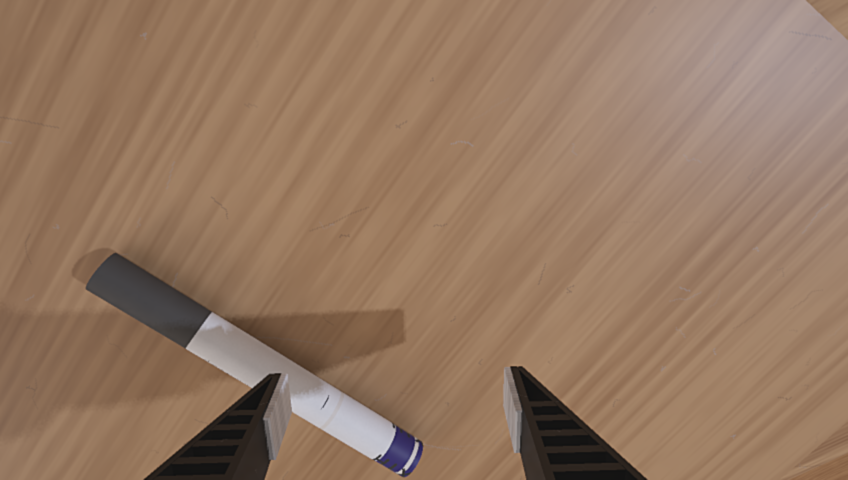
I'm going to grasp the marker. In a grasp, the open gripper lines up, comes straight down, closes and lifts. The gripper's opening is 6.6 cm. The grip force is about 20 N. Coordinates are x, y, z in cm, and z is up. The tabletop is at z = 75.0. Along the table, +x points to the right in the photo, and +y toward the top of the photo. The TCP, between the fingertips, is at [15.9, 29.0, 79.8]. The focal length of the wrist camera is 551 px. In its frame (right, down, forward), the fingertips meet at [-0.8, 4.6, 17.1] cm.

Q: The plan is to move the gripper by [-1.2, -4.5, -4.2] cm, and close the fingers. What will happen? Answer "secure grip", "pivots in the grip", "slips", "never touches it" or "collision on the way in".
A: secure grip

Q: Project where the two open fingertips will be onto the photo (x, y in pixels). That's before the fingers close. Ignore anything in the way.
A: [293, 423] and [454, 418]

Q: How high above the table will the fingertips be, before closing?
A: 0.5 cm

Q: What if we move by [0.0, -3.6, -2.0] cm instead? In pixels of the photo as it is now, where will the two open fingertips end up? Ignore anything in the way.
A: [310, 444] and [490, 438]

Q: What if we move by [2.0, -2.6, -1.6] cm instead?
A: [364, 427] and [550, 422]

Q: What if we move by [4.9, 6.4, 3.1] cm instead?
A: [458, 226] and [762, 217]

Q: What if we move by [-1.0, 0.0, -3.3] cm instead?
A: [283, 338] and [463, 332]

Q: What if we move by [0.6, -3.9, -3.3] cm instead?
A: [332, 427] and [501, 422]

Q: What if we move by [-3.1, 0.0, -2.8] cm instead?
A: [218, 346] and [404, 340]
